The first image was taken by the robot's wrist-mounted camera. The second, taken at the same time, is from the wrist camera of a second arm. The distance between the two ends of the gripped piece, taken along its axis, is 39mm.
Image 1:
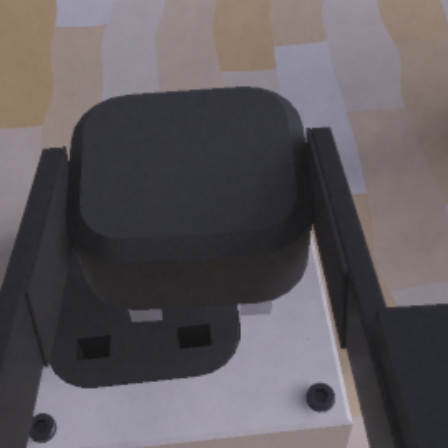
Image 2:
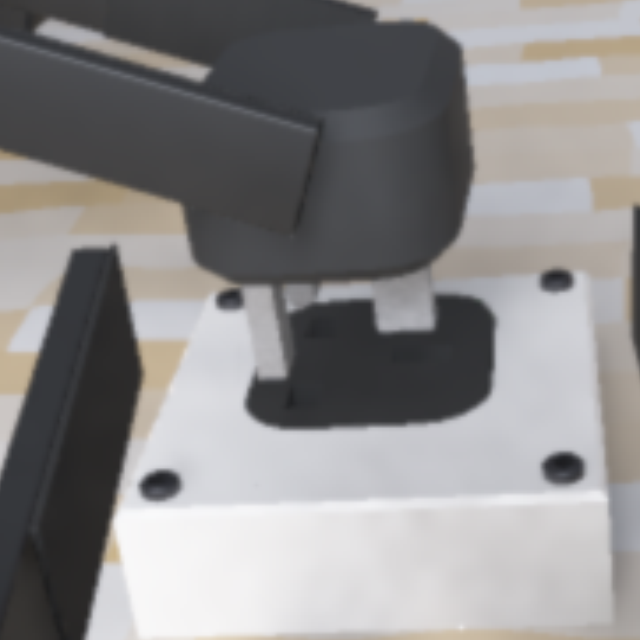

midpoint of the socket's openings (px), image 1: (141, 303)
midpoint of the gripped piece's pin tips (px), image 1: (199, 269)
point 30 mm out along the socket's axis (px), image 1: (121, 231)
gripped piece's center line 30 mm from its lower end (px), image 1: (189, 188)
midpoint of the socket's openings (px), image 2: (374, 356)
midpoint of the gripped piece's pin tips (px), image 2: (356, 328)
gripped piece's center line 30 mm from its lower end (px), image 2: (327, 131)
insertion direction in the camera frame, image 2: [0.11, 0.89, 0.44]
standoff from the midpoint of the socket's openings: 1.21 cm
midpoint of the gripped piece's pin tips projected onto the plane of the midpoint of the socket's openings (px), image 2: (365, 401)
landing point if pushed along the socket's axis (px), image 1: (203, 296)

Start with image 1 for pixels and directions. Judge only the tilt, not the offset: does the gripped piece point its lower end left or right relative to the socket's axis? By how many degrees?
0 degrees

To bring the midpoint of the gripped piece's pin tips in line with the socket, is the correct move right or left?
left

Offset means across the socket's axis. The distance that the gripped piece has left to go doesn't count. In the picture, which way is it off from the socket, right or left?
right

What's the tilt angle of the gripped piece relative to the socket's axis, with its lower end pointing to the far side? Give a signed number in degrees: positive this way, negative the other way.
1

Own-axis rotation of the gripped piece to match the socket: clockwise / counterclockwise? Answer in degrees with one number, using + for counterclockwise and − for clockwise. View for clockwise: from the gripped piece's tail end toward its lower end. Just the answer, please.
3

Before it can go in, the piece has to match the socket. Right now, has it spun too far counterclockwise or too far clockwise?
clockwise

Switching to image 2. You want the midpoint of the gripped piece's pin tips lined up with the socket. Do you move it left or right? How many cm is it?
right, 0.21 cm

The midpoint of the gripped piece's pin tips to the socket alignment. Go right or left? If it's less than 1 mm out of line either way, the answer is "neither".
right

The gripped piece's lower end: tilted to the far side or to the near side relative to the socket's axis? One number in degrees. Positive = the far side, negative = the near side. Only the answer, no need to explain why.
0

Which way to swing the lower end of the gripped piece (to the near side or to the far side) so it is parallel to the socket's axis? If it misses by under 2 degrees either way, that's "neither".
neither
